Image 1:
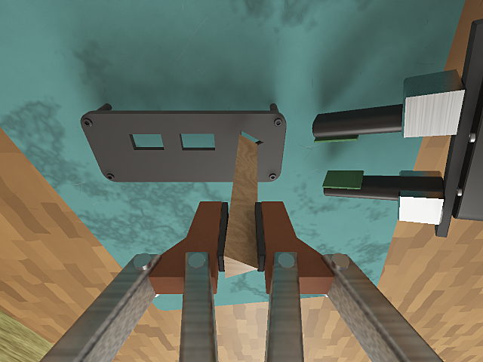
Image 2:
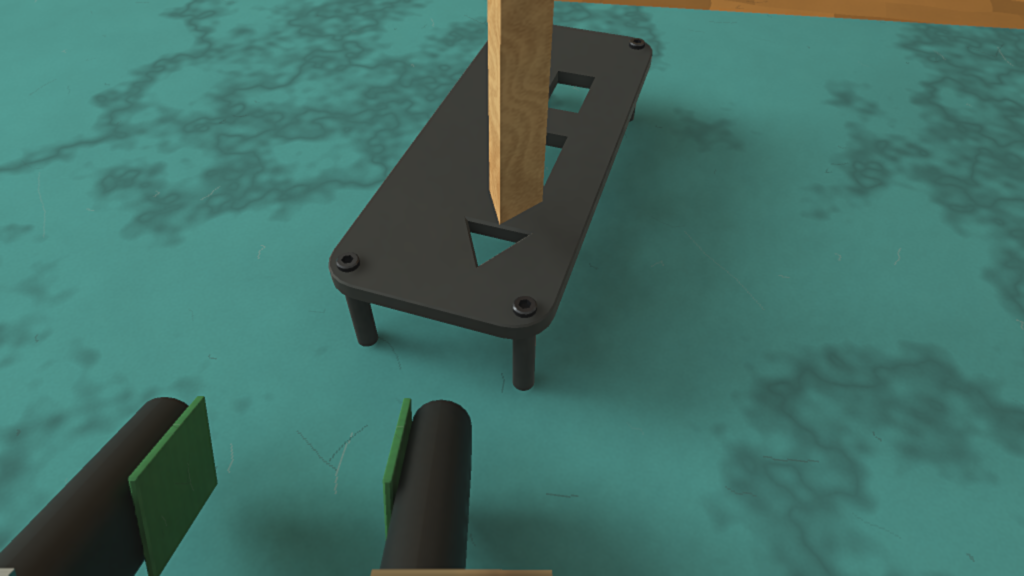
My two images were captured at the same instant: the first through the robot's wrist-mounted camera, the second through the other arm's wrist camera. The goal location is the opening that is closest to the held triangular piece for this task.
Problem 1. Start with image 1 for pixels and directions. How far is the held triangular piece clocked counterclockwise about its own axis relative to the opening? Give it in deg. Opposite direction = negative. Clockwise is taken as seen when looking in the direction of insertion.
0
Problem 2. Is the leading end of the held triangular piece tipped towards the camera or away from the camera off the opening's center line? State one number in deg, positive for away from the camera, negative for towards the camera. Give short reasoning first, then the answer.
Leading end at [245, 143]
50 mm back along its center line: [240, 200]
If it were straight, that would be at [246, 200]
The difference has a component of 0.3 px towards the camera
At about 1.8 px/mm, that's 0.3 / 1.8 = 0.2 mm
Its rear end leans asin(0.2 / 50) = 0° that way
So: 0
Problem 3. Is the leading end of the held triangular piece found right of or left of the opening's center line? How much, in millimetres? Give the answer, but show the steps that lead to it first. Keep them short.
Leading end at [245, 143], opening at [248, 142]
Gap along the axis ≈ 9.0 mm
Pushed straight in, it lands at [245, 136]
Its miss has a component of 2.9 px left
Scale that way ≈ 1.61 px/mm
Offset = 2.9 / 1.61 = 1.8 mm
So: Left, 1.8 mm
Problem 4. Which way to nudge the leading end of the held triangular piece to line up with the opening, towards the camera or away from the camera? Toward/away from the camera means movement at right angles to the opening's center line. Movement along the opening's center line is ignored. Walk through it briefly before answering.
Image 1: leading end at [245, 143], opening at [248, 142]
Image 2: leading end at [510, 204], opening at [491, 238]
Let g be the gap along the axis, d the offset away from image 1's camera, and s the offset to the right in image 1
s ≈ -1.8 mm
In image 1 it looks 0.7 mm out along the axis: 0.46 g + 0.89 d + 0.01 s = 0.7
In image 2 it looks 6.9 mm out along the axis: 0.73 g + 0.22 d - 0.65 s = 6.9
Solving: g = 9.0 mm, d = -3.8 mm
So: Away
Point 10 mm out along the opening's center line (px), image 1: [248, 150]
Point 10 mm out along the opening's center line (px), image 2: [490, 203]
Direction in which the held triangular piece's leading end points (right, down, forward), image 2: [-0.01, 0.71, 0.71]
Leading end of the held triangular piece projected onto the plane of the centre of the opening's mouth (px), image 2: [510, 235]
